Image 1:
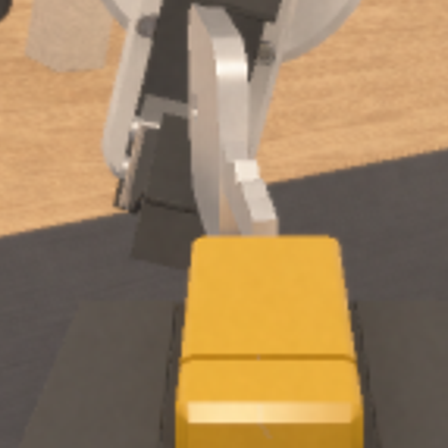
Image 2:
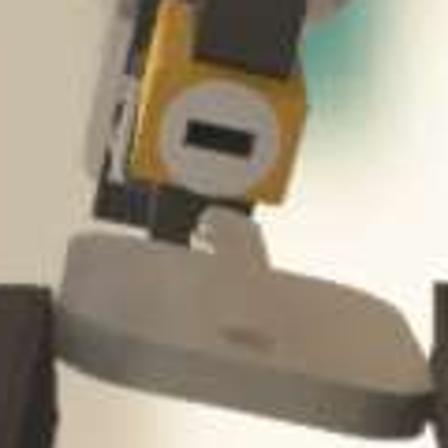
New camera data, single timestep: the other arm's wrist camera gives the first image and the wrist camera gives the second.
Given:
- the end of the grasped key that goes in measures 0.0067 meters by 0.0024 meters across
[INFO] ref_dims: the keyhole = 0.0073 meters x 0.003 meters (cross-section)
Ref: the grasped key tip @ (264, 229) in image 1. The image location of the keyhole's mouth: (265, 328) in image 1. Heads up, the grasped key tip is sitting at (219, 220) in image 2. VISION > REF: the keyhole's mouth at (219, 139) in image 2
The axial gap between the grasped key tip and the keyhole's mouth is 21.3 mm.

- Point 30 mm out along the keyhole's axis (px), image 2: (221, 259)

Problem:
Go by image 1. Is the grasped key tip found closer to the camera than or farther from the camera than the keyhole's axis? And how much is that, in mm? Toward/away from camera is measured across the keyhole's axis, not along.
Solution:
0 mm
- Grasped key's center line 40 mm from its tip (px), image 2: (243, 359)
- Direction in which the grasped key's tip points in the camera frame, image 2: [-0.02, -0.13, 0.99]
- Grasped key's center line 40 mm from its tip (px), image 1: (208, 108)
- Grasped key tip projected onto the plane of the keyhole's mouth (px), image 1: (266, 327)

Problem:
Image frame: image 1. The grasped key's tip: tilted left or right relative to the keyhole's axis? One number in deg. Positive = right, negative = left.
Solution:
10

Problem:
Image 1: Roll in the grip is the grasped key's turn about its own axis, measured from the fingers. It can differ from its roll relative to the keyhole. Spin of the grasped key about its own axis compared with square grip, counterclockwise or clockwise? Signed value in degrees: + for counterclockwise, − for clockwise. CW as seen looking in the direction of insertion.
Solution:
-14
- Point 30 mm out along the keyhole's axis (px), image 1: (263, 198)
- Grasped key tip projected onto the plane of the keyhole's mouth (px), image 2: (219, 139)

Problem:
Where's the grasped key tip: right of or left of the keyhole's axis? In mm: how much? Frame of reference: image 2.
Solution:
0 mm

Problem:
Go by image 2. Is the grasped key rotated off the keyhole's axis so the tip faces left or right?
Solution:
Left

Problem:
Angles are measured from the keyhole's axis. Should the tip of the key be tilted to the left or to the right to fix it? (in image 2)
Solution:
The tip should be tilted to the right.
